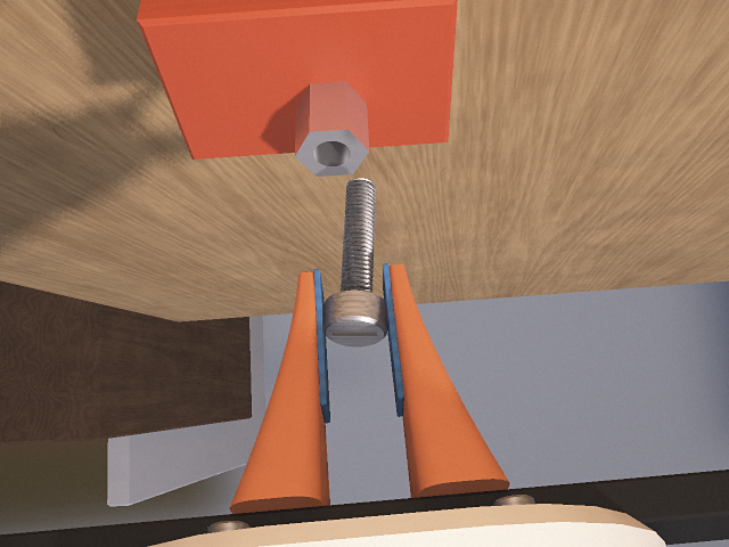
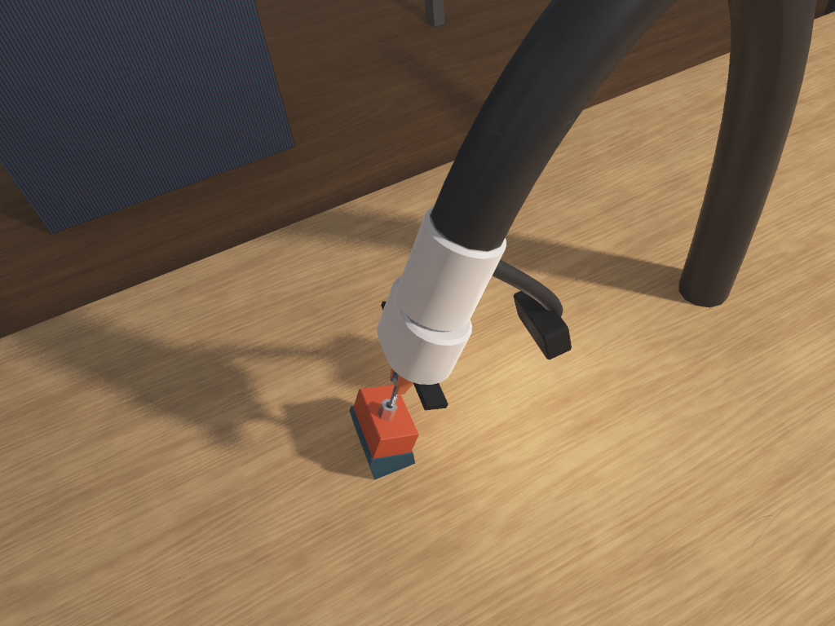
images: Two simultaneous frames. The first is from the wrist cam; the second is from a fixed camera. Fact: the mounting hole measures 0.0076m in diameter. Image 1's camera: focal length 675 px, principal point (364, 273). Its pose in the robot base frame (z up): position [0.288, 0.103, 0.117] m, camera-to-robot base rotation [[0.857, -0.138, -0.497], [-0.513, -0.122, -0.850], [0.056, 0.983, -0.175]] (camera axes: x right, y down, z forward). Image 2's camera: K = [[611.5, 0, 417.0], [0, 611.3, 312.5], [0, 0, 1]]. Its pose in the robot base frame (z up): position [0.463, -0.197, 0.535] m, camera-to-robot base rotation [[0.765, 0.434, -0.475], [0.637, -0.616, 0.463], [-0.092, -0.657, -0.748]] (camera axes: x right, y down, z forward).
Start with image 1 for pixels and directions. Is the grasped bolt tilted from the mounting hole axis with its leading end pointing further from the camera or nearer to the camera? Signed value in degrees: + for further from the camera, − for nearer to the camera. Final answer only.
-0.9
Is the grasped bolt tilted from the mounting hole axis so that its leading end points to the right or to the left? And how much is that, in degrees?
3.8° right
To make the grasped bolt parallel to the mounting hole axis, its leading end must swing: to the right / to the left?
Left
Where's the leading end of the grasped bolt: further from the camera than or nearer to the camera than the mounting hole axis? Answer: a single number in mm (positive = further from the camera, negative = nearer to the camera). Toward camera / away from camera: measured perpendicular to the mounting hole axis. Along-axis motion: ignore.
+1
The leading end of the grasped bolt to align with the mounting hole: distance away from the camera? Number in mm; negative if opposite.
-1
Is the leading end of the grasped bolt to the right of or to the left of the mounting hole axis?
Right
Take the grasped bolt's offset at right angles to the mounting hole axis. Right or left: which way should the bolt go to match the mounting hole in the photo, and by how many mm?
Left, 6 mm
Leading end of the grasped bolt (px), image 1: (360, 186)
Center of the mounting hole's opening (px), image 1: (332, 154)
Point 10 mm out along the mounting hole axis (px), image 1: (332, 191)
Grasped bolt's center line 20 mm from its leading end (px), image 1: (357, 270)
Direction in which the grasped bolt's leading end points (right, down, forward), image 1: [0.03, -0.85, 0.53]
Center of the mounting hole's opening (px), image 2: (389, 404)
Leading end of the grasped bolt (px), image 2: (392, 404)
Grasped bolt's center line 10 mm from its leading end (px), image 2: (394, 396)
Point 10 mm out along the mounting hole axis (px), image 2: (392, 397)
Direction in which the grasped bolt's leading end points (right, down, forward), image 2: [-0.24, 0.78, 0.58]
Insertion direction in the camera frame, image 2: [-0.27, 0.73, 0.62]
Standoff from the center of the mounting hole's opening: 8 mm
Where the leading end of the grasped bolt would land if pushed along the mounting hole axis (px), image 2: (389, 409)
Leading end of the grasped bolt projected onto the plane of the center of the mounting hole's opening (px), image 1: (359, 157)
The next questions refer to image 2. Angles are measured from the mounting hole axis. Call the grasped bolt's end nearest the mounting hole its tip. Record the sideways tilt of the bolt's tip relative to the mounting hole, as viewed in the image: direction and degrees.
Right, 2.8°
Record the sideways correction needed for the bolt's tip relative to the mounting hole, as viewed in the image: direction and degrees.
Left, 2.8°
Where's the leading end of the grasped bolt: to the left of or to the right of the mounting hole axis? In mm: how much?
2 mm right
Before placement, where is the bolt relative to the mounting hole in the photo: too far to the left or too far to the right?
It's too far to the right.
